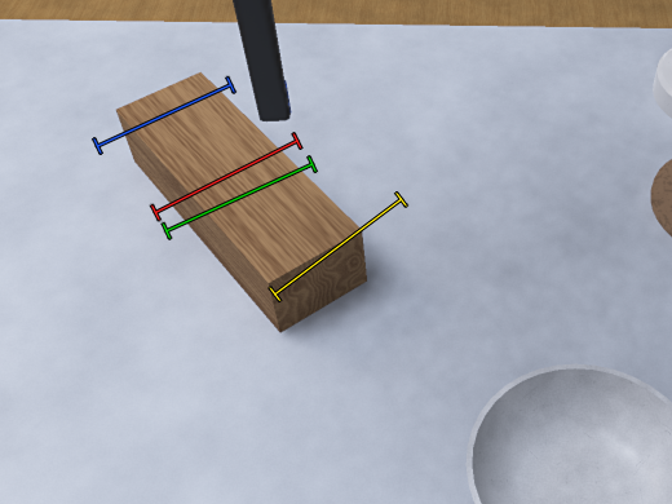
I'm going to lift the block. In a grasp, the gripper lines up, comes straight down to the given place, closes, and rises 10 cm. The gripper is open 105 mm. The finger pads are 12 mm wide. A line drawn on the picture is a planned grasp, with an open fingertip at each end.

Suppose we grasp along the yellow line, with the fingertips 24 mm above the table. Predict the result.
A finger hits the block on the way in.
